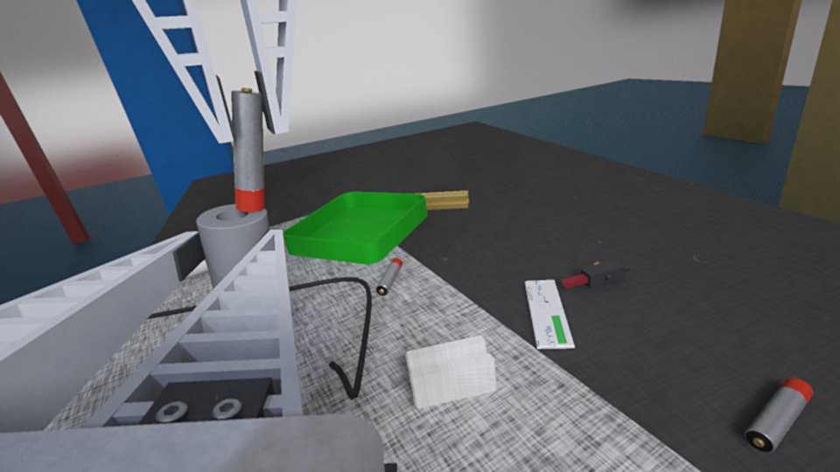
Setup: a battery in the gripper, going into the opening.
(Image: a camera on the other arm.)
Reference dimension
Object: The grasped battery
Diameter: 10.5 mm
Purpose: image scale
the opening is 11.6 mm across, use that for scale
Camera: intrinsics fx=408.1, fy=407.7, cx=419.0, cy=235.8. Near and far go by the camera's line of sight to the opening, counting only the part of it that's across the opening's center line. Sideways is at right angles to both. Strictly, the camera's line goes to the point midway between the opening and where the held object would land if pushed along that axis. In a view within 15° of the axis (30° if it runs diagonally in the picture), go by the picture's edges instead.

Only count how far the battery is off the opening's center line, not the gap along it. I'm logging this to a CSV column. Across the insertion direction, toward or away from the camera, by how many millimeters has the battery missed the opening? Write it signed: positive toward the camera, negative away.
-2.3
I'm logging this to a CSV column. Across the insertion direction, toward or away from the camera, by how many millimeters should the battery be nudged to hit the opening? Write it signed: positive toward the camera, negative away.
2.3
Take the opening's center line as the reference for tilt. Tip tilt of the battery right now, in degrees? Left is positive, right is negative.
+8°
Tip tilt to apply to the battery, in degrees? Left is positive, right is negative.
-8°
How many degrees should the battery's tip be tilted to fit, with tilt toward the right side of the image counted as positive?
8°
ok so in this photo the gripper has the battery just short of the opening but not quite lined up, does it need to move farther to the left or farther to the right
farther to the left
